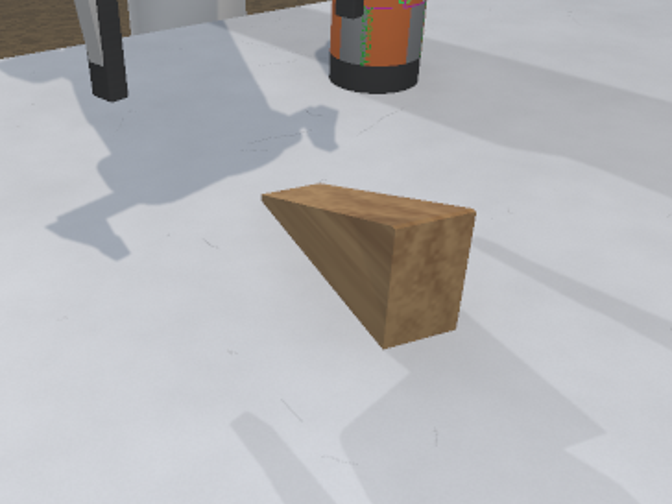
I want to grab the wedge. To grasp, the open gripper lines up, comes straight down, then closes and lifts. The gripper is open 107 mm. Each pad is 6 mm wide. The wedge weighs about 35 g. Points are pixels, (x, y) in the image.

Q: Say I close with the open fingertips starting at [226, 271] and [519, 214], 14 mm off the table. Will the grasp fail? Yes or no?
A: No
